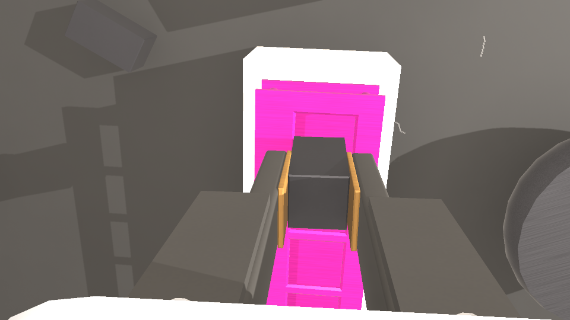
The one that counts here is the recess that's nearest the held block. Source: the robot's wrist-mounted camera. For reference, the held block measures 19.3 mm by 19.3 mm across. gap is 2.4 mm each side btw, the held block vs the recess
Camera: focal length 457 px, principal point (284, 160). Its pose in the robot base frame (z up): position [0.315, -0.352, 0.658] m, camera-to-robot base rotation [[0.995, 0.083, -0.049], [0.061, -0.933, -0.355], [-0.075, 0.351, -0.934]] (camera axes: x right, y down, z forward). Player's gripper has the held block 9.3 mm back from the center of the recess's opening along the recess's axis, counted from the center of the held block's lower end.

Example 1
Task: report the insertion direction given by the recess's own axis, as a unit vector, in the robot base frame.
[0.00, 0.00, -1.00]
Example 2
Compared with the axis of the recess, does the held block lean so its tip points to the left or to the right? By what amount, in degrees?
Left, 0.2°
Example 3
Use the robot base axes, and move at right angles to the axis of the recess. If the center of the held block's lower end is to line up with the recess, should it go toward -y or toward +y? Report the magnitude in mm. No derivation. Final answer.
+y, 3.5 mm
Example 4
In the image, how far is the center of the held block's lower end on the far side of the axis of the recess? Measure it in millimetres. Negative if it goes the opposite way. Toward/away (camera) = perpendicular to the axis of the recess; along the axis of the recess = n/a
+3.3
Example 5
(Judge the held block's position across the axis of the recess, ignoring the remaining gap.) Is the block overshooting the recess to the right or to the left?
left
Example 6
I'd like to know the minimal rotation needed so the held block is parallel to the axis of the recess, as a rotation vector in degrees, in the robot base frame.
[-2, 0, 0]
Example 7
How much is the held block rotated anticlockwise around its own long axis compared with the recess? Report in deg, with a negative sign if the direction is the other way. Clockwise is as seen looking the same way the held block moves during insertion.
+1.7
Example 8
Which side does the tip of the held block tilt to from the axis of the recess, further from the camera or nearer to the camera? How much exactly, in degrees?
Nearer, 2.1°
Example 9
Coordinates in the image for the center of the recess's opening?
(323, 144)
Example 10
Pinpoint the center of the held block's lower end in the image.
(318, 159)
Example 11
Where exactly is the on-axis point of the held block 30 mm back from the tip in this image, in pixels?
(318, 194)
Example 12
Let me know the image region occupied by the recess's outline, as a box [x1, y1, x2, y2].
[292, 113, 355, 173]
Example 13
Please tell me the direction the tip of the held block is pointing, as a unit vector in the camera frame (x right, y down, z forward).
[0.07, -0.39, 0.92]
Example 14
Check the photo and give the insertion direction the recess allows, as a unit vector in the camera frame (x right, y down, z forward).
[0.08, -0.35, 0.93]
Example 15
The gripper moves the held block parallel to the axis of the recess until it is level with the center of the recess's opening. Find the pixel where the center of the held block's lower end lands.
(318, 151)
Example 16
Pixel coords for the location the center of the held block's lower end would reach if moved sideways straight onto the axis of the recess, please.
(323, 151)
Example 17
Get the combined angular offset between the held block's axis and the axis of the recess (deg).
2.1°
